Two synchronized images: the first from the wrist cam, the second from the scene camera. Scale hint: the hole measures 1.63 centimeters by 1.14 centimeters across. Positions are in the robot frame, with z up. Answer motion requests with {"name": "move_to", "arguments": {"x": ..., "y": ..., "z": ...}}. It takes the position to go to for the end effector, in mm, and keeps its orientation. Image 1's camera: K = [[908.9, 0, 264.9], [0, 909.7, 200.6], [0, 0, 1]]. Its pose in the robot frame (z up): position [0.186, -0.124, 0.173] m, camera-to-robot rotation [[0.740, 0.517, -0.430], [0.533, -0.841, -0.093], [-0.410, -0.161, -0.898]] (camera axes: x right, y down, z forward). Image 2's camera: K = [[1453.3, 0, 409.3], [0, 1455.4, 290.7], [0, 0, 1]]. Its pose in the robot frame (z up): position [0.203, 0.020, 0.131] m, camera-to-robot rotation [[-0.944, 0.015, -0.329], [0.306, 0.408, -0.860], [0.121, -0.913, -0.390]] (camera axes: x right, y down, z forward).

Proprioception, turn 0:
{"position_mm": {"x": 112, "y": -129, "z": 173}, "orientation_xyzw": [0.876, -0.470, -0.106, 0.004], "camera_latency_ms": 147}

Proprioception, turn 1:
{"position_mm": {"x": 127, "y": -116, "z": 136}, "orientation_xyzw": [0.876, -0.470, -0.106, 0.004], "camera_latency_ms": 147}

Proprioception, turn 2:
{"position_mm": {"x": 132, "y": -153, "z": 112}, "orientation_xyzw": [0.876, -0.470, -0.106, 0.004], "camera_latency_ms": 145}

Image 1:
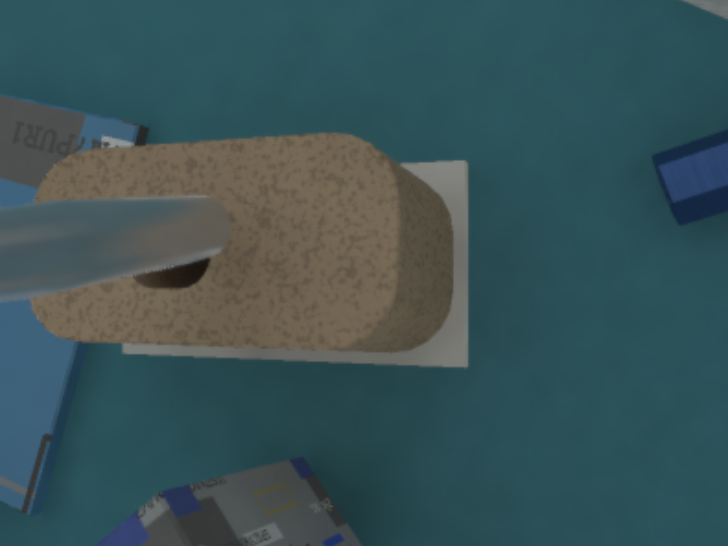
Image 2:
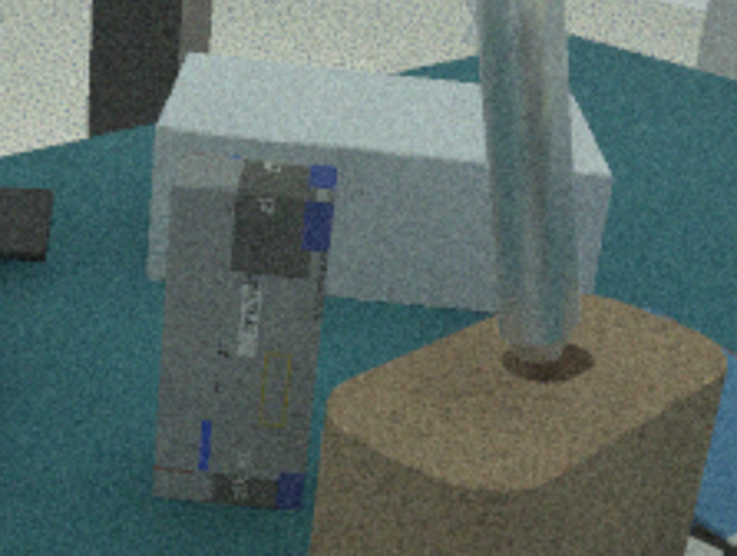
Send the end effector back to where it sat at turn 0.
{"name": "move_to", "arguments": {"x": 112, "y": -129, "z": 173}}
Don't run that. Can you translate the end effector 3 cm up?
{"name": "move_to", "arguments": {"x": 132, "y": -153, "z": 142}}
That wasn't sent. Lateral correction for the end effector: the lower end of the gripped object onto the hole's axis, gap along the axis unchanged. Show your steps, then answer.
Now at {"x": 132, "y": -153, "z": 112}
Move by {"x": -5, "y": -7, "z": 0}
x: 132 - 5 = 127
y: -153 - 7 = -160
z: 112 + 0 = 112
Answer: {"name": "move_to", "arguments": {"x": 127, "y": -160, "z": 112}}
